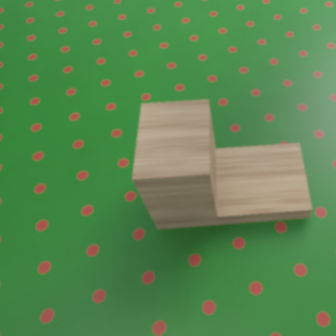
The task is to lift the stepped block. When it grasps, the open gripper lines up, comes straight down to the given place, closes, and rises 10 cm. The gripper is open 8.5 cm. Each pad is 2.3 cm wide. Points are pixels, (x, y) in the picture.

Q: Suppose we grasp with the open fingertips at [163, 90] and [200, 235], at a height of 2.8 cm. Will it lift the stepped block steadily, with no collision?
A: Yes
